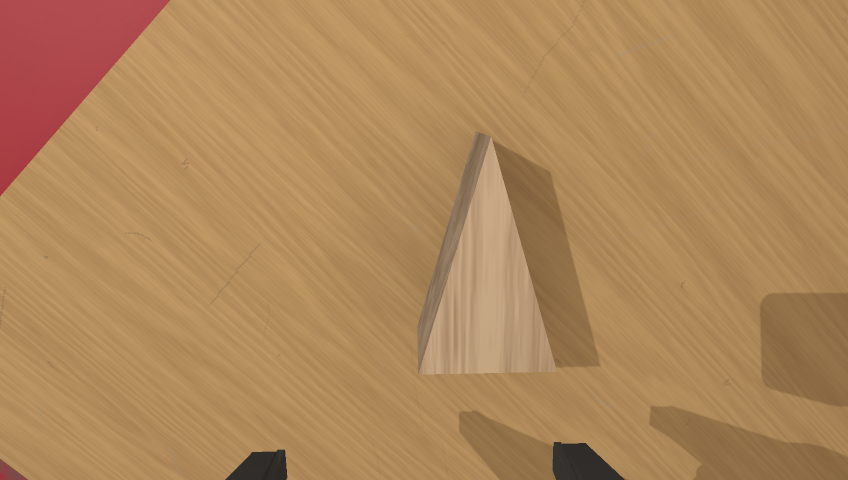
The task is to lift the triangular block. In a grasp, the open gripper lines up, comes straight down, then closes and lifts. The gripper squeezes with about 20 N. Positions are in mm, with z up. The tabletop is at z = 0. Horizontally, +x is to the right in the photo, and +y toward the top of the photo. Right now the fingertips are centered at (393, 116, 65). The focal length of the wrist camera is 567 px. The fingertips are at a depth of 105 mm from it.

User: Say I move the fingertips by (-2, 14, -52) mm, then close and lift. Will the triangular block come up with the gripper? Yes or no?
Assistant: No
